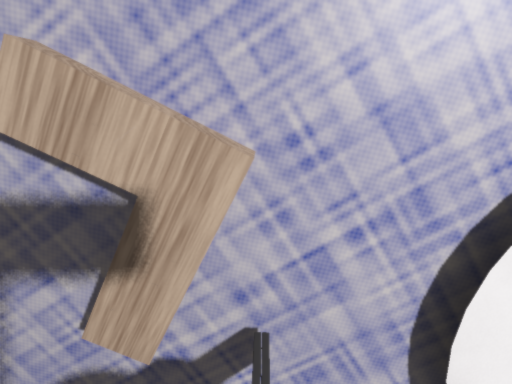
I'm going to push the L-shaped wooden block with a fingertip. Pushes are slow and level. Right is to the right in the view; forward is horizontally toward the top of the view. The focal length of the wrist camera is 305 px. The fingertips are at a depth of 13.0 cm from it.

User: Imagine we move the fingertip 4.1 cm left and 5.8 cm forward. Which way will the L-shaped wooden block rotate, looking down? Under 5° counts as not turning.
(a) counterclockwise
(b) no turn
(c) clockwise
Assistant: b
